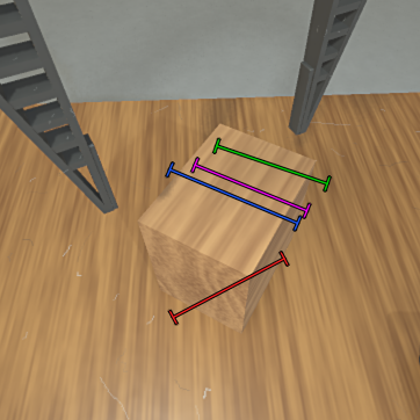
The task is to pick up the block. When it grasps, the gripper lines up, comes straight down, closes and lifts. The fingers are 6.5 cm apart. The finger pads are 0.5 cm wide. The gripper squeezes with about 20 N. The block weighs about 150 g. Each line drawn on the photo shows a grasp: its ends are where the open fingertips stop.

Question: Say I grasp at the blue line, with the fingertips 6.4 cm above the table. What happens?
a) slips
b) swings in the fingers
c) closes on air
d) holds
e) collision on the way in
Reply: d
